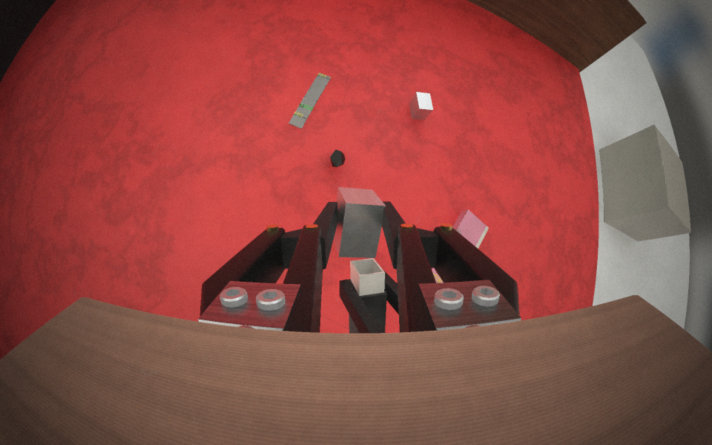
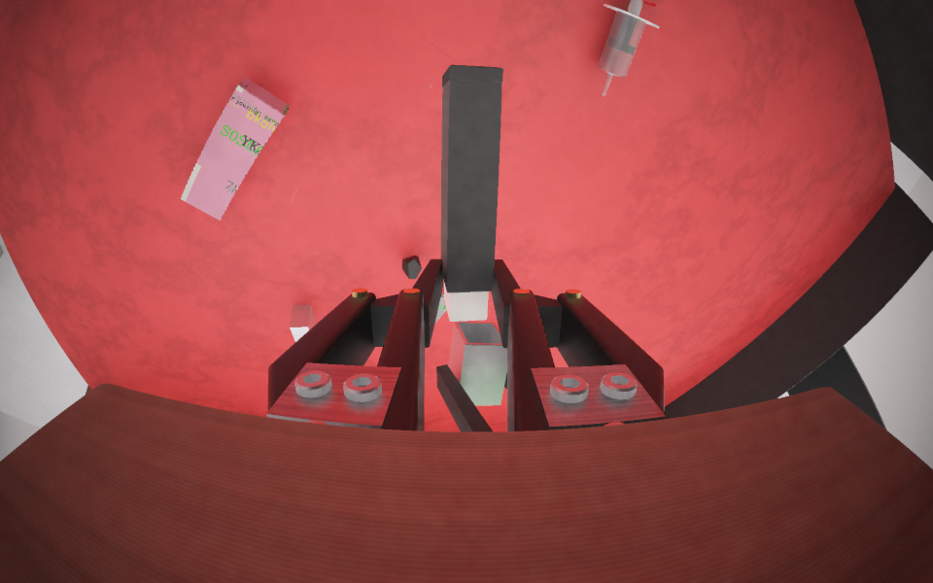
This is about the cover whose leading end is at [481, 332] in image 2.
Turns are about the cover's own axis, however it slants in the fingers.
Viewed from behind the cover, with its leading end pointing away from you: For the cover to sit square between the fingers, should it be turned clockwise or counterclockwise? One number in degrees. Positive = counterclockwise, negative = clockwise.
-12
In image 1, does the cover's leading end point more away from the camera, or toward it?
Away
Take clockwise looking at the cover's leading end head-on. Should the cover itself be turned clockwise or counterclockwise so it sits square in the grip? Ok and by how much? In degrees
Counterclockwise, 12 deg
